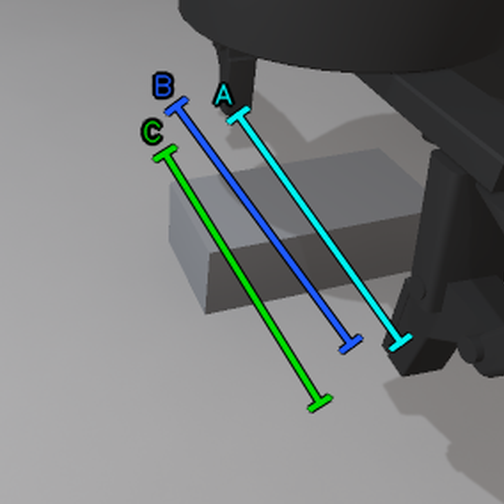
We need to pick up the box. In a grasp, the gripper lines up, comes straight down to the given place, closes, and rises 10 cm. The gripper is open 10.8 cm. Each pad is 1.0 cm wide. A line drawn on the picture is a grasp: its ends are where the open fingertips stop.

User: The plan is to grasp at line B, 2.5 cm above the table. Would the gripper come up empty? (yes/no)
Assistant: yes
